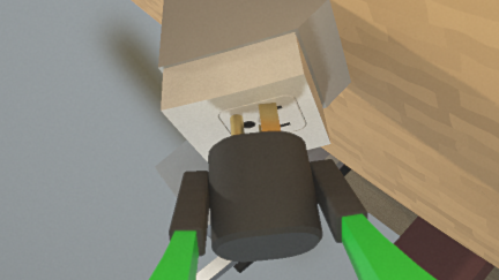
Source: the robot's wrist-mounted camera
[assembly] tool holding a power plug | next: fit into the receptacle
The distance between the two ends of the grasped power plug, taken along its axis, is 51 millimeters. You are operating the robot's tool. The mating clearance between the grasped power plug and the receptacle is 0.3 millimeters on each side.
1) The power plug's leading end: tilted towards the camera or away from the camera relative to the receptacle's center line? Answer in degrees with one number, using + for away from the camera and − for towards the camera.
3
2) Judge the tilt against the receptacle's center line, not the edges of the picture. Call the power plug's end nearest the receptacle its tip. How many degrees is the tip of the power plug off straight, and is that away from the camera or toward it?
3°, away from the camera
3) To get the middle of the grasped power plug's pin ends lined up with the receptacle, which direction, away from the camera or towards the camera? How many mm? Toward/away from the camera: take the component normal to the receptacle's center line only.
5.5 mm away
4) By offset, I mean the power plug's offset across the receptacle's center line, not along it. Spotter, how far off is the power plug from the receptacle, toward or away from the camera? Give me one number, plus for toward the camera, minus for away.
+5.5 mm
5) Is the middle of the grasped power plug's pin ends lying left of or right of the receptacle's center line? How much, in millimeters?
3.8 mm left
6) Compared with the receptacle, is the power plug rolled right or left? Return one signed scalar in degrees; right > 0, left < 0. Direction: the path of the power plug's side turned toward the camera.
17
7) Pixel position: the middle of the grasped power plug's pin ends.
(252, 115)
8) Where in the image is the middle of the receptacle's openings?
(263, 121)
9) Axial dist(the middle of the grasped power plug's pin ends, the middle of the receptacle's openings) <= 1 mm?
Yes
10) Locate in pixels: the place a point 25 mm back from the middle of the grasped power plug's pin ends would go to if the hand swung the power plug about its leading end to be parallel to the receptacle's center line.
(258, 178)
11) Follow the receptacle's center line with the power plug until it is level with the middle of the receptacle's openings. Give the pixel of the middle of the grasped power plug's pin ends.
(252, 114)
